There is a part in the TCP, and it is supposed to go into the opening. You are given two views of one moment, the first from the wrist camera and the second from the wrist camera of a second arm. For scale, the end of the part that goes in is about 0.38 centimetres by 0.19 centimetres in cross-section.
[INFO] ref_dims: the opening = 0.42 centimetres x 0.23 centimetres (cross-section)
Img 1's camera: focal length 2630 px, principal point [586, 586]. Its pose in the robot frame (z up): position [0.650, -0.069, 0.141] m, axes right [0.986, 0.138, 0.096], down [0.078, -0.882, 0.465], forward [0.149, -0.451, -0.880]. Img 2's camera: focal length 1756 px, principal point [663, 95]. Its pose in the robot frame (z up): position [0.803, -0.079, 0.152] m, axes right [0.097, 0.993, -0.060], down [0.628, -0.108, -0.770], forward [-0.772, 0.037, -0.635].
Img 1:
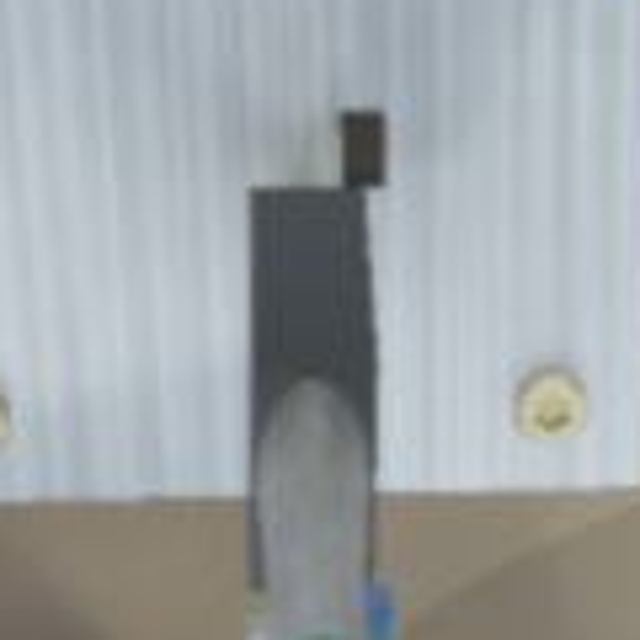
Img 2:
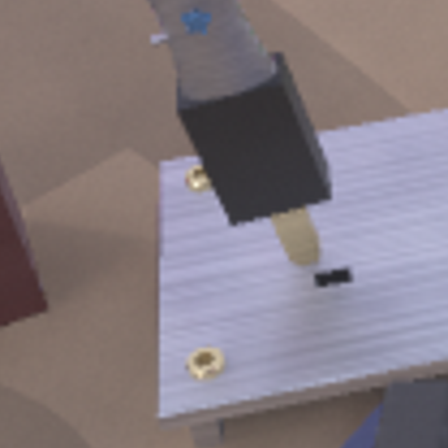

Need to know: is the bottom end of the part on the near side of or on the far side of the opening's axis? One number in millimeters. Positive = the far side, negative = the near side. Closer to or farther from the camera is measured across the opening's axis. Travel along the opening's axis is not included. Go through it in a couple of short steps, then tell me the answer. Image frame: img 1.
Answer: Img 1: leading end at [303, 196], opening at [363, 148]
Img 2: leading end at [309, 261], opening at [333, 277]
Let g be the gap along the axis, d the offset away from img 1's camera, and s the offset to the right in img 1
s ≈ -3.1 mm
In img 1 it looks 2.3 mm out along the axis: 0.32 g + 0.95 d + 0.03 s = 2.3
In img 2 it looks 2.5 mm out along the axis: 0.73 g + 0.06 d - 0.68 s = 2.5
Solving: g = 0.3 mm, d = 2.4 mm
So: +2.4
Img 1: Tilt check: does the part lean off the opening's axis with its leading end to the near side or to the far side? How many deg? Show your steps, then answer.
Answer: Leading end at [303, 196]
30 mm back along its center line: [313, 511]
If it were straight, that would be at [304, 438]
The difference has a component of 75.7 px to the far side
At about 21.57 px/mm, that's 75.7 / 21.57 = 3.5 mm
Its rear end leans asin(3.5 / 30) = 7° that way, so its leading end points to the near side
So: near side, 7 deg
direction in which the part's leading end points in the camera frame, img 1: [-0.10, -0.57, 0.82]
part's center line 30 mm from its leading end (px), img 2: [222, 64]
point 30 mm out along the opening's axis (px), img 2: [281, 71]
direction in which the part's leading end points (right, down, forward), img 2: [0.17, 0.74, 0.65]
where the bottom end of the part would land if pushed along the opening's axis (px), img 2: [310, 263]
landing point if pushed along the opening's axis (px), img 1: [303, 195]
